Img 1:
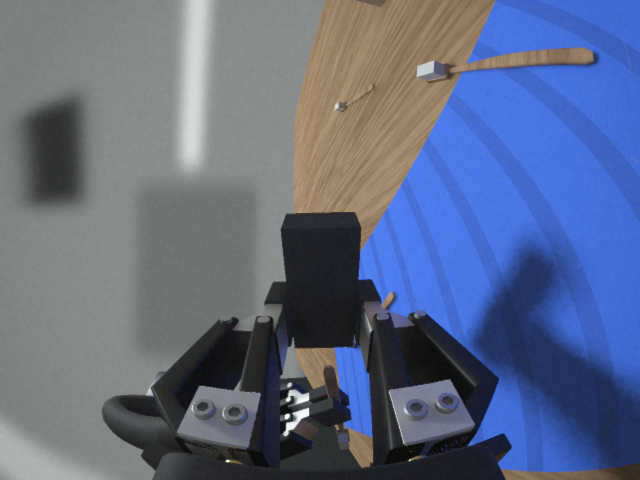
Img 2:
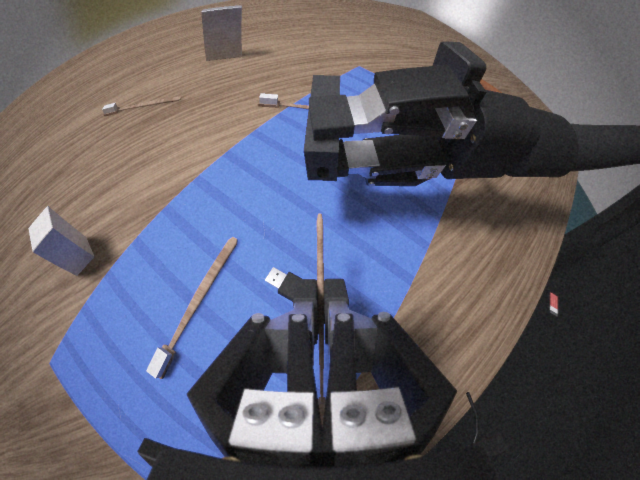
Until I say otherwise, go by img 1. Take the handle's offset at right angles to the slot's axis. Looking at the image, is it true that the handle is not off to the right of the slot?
Yes
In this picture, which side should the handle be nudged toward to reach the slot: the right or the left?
It should be nudged toward the right.
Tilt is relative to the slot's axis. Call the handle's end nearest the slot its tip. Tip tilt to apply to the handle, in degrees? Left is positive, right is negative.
-7.3°
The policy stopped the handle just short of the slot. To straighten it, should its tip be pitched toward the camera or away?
Its tip should be pitched toward the camera.
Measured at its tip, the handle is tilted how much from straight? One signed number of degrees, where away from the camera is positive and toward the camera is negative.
+3.6°
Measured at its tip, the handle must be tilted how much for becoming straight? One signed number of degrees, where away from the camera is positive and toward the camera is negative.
-3.6°
